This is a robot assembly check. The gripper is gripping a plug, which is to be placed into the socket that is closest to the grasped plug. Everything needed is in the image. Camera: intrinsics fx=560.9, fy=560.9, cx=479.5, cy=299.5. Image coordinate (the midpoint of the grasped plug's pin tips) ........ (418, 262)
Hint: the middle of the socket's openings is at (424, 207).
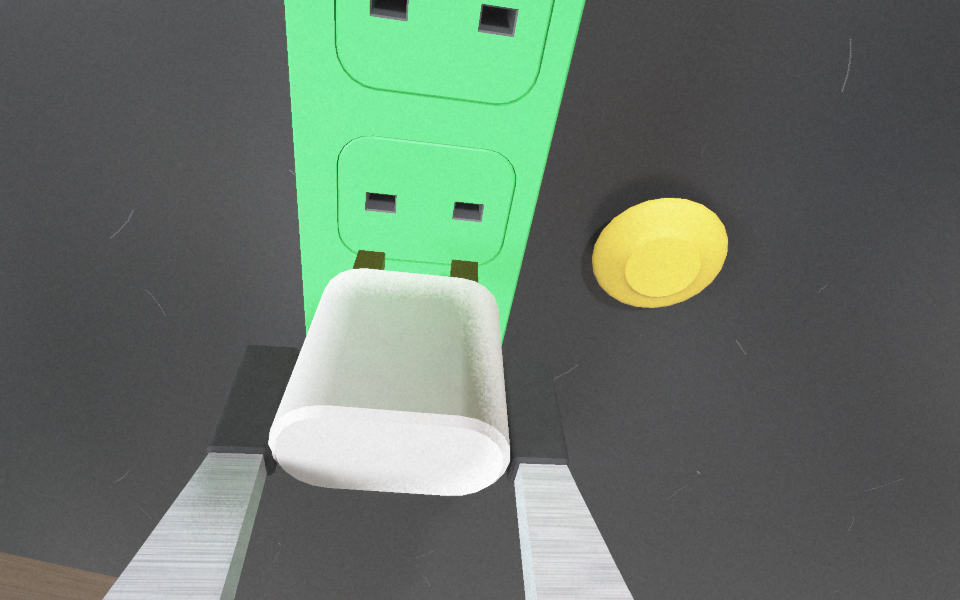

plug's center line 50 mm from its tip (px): (397, 412)
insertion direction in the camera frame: [-0.05, -0.64, 0.76]

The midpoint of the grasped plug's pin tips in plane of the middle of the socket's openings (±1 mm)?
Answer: no
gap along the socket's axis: 14.0 mm
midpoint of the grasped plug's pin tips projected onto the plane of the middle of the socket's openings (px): (420, 230)
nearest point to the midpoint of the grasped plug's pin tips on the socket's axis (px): (423, 238)

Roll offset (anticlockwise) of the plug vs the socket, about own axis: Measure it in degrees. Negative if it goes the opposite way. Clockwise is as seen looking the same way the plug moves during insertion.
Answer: 1

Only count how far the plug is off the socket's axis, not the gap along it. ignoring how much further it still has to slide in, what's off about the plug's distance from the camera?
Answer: it's too far

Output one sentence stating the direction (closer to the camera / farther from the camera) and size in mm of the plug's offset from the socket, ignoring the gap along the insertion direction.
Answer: The plug is 6.9 mm farther from the camera.

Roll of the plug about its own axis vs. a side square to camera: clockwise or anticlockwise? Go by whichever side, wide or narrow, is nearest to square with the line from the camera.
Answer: anticlockwise

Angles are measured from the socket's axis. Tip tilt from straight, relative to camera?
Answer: 6° away from the camera.

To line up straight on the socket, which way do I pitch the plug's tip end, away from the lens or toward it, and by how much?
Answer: Toward the lens, 6°

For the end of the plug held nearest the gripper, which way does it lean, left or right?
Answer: left

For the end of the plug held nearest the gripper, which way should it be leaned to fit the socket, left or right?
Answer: right
